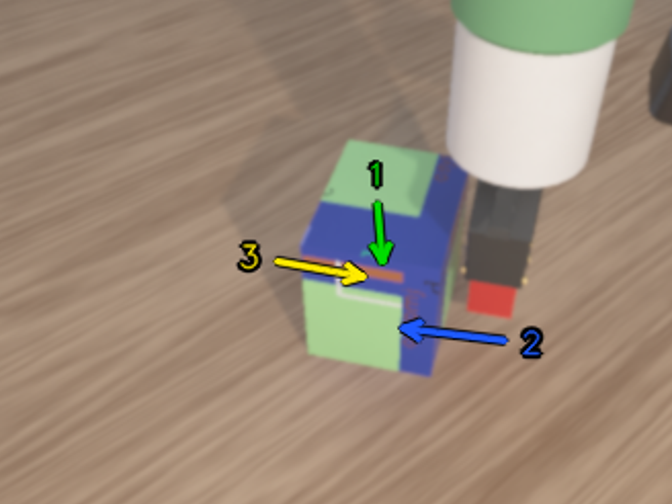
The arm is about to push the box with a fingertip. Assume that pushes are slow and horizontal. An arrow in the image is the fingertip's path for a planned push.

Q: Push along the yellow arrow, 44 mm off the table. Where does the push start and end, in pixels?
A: From (277, 261) to (362, 276)

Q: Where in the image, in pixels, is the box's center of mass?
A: (389, 257)

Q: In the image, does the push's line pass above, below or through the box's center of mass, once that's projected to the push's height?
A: Below it

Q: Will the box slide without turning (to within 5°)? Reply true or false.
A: false
